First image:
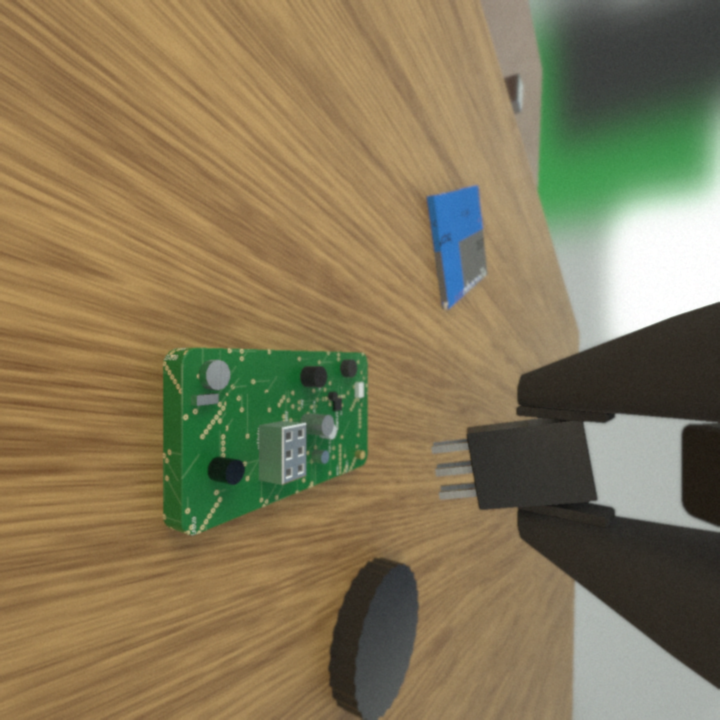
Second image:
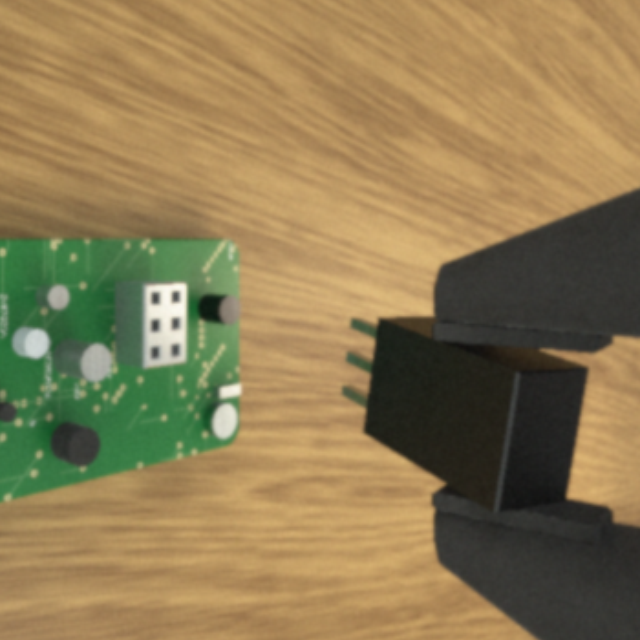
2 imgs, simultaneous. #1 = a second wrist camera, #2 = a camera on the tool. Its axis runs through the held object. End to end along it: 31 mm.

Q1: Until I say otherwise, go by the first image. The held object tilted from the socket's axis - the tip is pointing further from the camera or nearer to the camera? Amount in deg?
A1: Nearer, 14 degrees
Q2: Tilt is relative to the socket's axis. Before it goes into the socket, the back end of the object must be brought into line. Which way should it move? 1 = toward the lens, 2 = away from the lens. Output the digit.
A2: 1
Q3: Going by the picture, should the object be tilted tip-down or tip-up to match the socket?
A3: tip-up
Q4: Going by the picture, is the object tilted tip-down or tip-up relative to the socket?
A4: tip-down
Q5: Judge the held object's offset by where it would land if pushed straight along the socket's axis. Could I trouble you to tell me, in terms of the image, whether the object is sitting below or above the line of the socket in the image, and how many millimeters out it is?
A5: Above, 1 mm
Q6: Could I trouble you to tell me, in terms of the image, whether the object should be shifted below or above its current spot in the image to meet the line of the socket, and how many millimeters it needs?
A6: Below, 1 mm
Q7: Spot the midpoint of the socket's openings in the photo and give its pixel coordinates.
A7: (295, 452)
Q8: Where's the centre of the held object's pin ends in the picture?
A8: (436, 469)
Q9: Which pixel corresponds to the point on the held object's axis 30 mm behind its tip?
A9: (577, 455)
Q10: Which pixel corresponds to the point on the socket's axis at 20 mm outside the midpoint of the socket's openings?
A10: (355, 461)
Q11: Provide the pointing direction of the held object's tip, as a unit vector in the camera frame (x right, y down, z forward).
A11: [-0.96, 0.16, 0.24]
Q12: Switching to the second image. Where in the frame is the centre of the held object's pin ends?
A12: (364, 355)
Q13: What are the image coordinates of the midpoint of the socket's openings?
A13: (166, 324)
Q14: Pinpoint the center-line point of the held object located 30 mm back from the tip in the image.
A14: (534, 435)
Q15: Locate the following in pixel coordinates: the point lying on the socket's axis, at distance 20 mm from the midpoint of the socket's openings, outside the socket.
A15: (245, 334)
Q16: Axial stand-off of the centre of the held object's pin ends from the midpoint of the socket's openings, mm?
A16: 43 mm
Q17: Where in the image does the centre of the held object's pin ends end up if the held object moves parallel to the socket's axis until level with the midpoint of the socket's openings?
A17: (170, 329)
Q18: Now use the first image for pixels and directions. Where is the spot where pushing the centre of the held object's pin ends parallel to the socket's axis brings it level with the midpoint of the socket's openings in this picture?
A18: (293, 449)
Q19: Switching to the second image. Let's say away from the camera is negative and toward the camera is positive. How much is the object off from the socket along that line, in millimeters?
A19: -1 mm
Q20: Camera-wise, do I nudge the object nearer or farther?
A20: nearer
